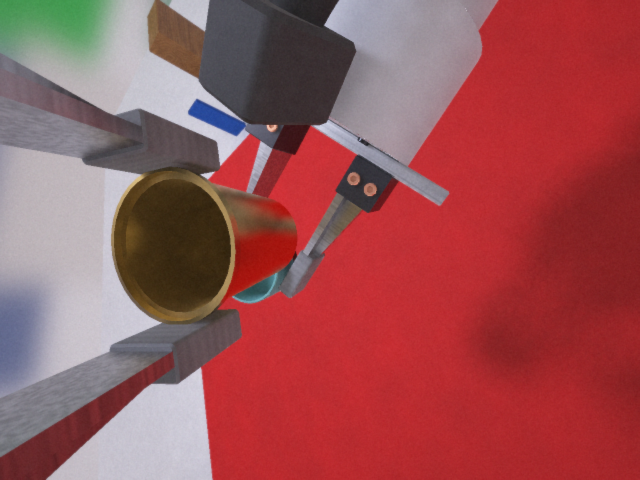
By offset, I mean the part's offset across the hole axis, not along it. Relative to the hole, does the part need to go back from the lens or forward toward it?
Back from the lens, 27 mm.

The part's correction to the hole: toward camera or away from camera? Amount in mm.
Away from camera, 27 mm.

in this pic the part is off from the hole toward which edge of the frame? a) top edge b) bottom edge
a

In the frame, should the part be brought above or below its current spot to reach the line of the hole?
Below

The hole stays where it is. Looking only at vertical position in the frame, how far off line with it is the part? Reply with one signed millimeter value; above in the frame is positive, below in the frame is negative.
+12 mm
